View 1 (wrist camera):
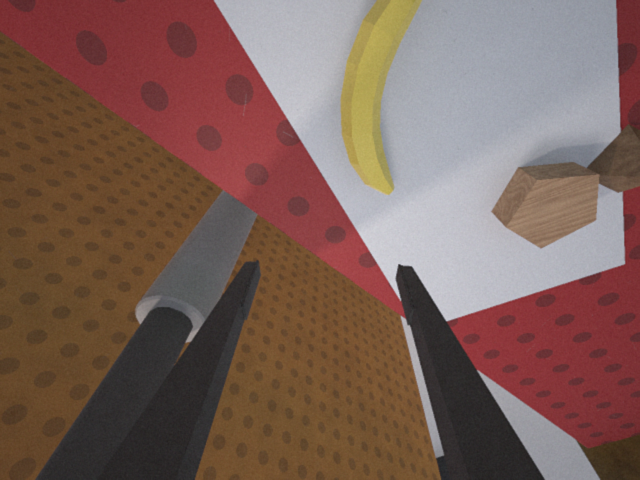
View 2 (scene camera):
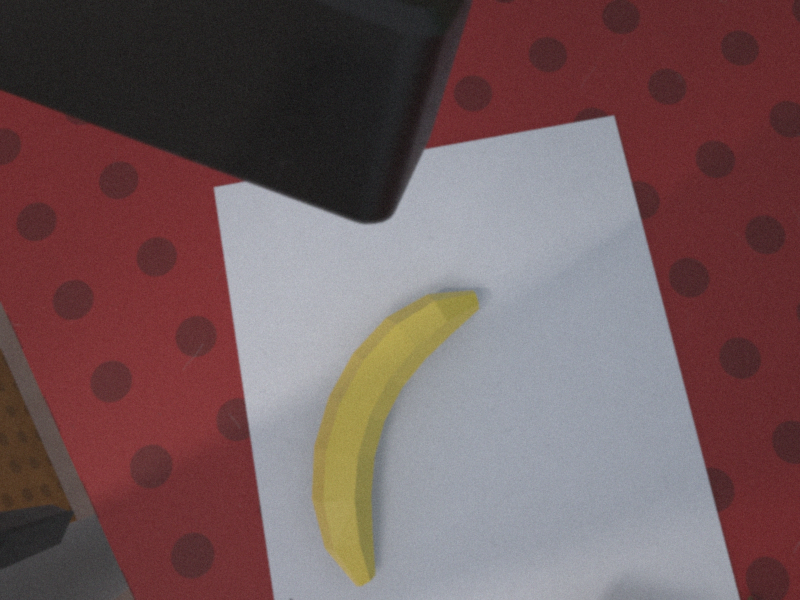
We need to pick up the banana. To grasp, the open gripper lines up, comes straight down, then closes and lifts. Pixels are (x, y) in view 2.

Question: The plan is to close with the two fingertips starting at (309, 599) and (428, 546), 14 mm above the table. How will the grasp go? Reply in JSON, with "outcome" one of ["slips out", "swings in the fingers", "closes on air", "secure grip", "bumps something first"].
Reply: {"outcome": "slips out"}
